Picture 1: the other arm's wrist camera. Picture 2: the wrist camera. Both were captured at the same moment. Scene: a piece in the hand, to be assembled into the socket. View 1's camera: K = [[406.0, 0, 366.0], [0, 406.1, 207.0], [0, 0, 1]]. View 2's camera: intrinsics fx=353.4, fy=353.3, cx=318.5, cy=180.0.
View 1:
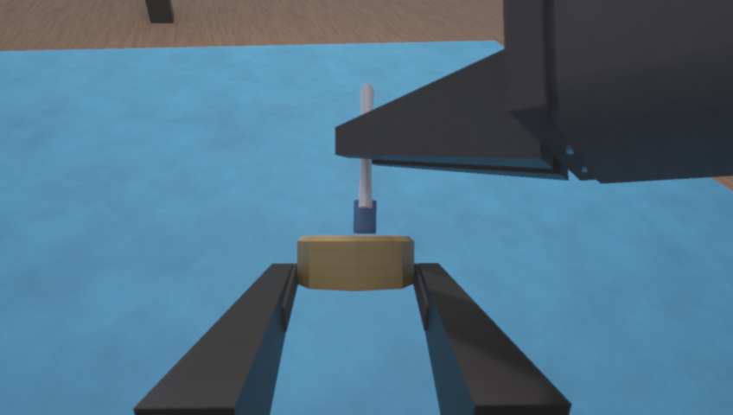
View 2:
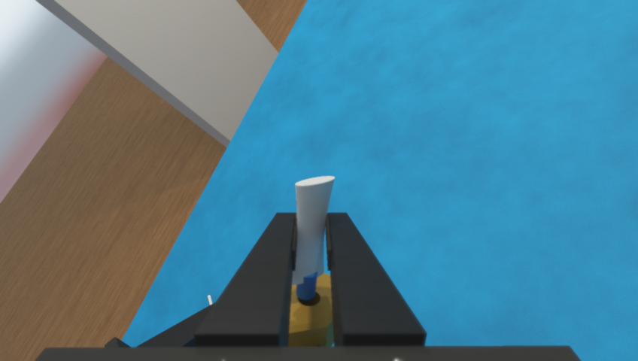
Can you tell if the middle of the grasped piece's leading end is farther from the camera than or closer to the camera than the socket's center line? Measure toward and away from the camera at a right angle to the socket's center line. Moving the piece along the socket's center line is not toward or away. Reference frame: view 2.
farther
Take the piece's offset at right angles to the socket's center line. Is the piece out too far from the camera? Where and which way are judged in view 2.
Yes
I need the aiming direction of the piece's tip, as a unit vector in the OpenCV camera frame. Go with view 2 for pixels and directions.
[-0.09, 0.92, 0.39]
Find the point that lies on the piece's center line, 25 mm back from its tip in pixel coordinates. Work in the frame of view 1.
(366, 163)
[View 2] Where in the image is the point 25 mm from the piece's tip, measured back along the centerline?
(310, 242)
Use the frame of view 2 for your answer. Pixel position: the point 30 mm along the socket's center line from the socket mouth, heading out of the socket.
(310, 236)
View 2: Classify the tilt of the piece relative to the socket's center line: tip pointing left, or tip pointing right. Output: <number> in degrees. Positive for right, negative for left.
-3
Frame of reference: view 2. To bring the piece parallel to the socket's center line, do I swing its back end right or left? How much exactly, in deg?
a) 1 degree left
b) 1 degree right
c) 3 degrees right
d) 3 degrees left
d
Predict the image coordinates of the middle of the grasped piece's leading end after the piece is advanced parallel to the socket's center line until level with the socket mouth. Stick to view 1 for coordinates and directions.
(364, 235)
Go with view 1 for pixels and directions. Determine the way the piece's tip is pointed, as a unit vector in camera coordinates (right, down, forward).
[-0.02, 0.99, -0.14]
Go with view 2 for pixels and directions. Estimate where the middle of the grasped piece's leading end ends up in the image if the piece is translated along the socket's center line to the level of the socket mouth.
(305, 295)
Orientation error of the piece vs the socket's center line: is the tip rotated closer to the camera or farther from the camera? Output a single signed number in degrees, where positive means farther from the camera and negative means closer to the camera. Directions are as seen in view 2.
-1
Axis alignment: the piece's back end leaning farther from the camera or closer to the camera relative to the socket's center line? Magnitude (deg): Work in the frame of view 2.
1 degree farther
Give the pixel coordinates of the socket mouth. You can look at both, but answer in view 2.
(309, 297)
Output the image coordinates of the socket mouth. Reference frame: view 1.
(370, 235)
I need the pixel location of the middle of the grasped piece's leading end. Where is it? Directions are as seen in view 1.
(364, 233)
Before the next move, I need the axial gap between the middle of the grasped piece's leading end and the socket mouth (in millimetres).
0.9
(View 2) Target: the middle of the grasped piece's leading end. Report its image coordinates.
(305, 293)
